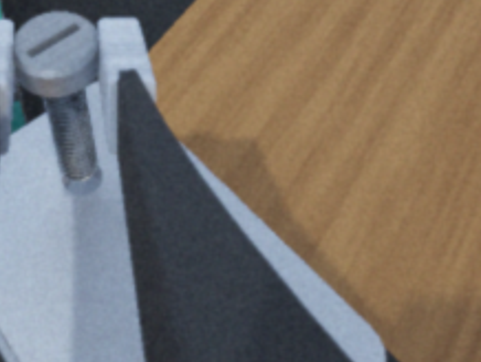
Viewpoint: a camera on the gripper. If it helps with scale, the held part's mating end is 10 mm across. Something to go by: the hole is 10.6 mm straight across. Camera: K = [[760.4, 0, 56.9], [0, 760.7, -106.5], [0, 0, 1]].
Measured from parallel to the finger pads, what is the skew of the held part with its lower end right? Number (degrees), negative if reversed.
8
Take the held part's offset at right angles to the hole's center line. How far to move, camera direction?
2.7 mm away from the camera.
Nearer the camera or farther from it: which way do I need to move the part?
Farther from it.
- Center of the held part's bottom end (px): [78, 165]
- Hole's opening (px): [82, 177]
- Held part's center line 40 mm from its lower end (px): [56, 52]
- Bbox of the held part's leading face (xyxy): [59, 148, 98, 182]
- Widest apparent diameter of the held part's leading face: 39 px
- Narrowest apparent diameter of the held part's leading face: 33 px
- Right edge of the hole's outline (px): [102, 172]
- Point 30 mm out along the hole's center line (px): [66, 99]
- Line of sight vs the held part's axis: 36 deg
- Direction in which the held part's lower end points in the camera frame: [0.14, 0.81, 0.57]
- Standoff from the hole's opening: 8.8 mm
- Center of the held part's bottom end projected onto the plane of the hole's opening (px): [83, 186]
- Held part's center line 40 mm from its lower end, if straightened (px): [56, 52]
